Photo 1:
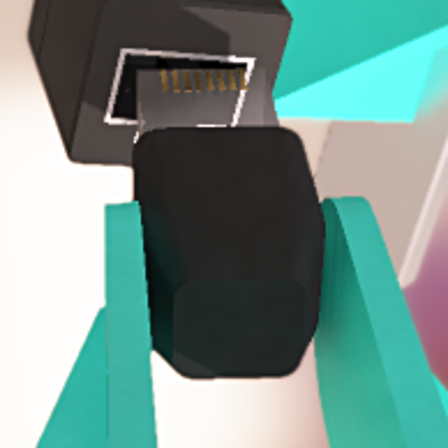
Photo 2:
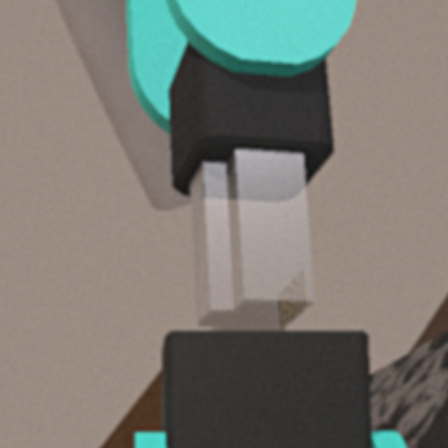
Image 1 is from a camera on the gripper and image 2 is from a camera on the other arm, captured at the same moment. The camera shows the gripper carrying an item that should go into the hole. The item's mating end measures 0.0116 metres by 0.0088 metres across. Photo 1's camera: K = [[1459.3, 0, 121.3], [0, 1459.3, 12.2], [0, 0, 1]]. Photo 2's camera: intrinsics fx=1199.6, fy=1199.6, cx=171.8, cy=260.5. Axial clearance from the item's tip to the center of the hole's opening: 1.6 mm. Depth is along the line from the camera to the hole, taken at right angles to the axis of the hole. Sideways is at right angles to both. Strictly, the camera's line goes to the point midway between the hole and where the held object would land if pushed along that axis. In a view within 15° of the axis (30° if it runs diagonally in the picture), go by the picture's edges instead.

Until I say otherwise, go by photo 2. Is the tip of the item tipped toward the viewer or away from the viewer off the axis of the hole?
Toward
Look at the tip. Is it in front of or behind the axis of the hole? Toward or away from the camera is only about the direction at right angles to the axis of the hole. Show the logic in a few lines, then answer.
Photo 2: tip at x=260, y=321, hole at x=257, y=340
Photo 1: tip at x=200, y=99, hole at x=179, y=90
Let g be the gap along the axis, d the offset away from photo 2's camera, and s the offset to the right in photo 2
s ≈ 0.3 mm
In photo 2 it looks 1.7 mm out along the axis: 1.0 g - 0.1 d = 1.7
In photo 1 it looks 1.4 mm across the axis (right is positive): -0.75 d + 0.66 s = 1.4
Solving: g = 1.5 mm, d = -1.6 mm
Final answer: In front
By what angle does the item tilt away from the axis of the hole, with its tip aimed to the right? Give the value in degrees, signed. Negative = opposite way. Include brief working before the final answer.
Tip at x=260, y=321
20 mm back along its center line: x=248, y=128
If it were straight, that would be at x=256, y=114
The difference has a component of 8.8 px to the left
At about 10.27 px/mm, that's 8.8 / 10.27 = 0.9 mm
Its rear end leans asin(0.9 / 20) = 3° that way, so its tip points to the right
Final answer: 3
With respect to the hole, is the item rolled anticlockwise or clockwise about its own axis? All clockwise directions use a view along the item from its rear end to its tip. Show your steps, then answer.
Across its tip, its midline runs from x=215, y=319 to x=305, y=323
Matched to the hole, that would run from x=213, y=322 to x=307, y=320
So it's rolled about 12° anticlockwise
Final answer: Anticlockwise
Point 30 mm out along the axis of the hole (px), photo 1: x=280, y=295
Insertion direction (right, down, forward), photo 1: [-0.22, -0.46, 0.86]
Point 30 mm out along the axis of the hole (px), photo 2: x=252, y=36
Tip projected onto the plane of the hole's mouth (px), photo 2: x=260, y=338
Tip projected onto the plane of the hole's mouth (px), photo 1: x=196, y=90
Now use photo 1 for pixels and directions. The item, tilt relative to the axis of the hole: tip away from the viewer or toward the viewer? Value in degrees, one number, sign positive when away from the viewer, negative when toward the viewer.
5
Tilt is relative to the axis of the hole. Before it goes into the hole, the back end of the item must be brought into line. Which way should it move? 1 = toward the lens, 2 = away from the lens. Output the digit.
2
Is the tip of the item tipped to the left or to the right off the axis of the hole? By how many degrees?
9° right
